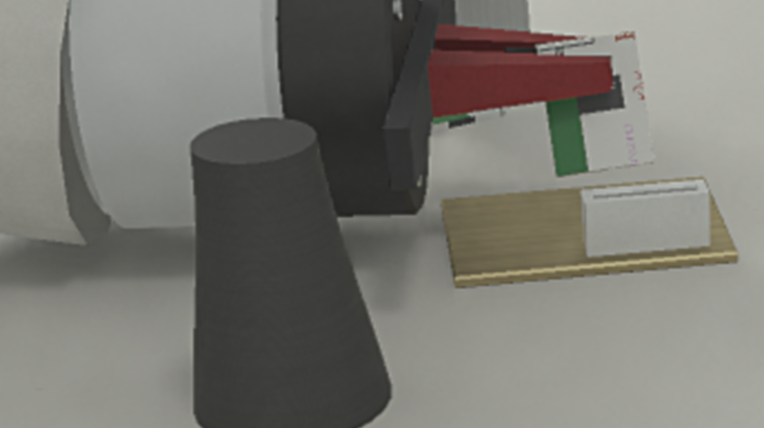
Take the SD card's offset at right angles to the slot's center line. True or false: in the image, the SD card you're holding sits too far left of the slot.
True

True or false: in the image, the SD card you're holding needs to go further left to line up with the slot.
False

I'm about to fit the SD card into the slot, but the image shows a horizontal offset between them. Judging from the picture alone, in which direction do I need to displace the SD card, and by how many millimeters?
Right, 9.2 mm.

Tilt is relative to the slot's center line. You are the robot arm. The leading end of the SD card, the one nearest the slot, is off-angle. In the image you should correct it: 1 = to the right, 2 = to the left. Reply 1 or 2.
2

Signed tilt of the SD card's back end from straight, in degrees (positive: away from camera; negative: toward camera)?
+32.8°

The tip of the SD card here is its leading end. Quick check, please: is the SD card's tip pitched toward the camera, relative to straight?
Yes

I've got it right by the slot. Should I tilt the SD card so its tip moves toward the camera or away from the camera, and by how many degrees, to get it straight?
Tip away from the camera, 32.8°

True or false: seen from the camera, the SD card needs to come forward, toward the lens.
True

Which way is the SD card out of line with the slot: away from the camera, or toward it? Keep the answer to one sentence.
It is out of line away from the camera.

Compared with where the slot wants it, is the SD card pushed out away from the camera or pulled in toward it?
Pushed out
